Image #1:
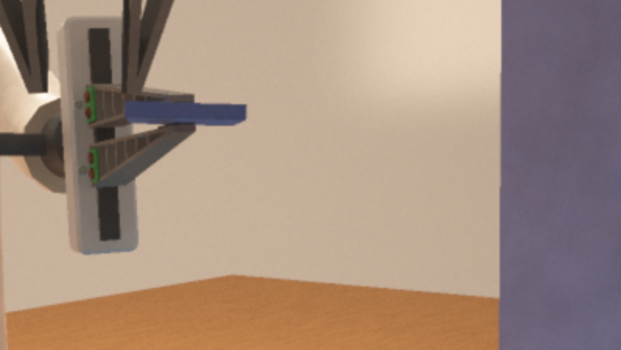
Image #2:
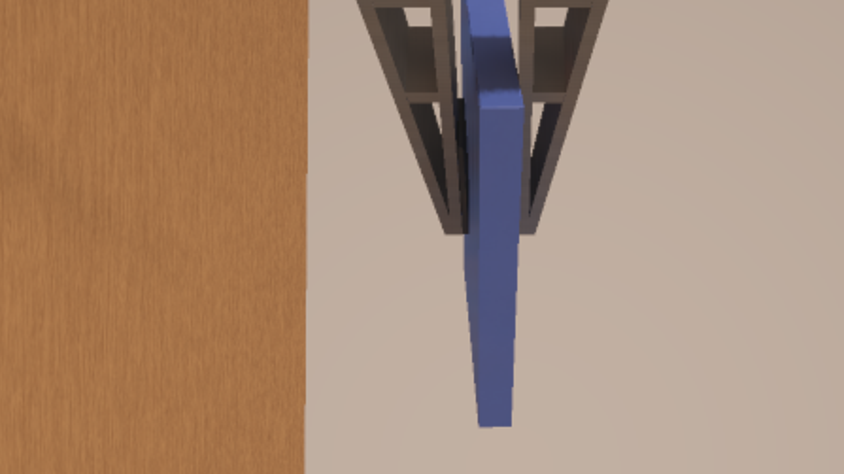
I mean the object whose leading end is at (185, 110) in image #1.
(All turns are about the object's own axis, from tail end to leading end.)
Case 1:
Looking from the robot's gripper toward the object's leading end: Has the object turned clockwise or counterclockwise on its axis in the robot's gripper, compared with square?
Counterclockwise
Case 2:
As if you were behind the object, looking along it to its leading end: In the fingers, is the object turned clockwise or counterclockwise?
Counterclockwise
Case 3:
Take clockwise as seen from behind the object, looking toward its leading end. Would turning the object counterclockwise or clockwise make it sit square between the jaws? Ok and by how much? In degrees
Clockwise, 5.0°
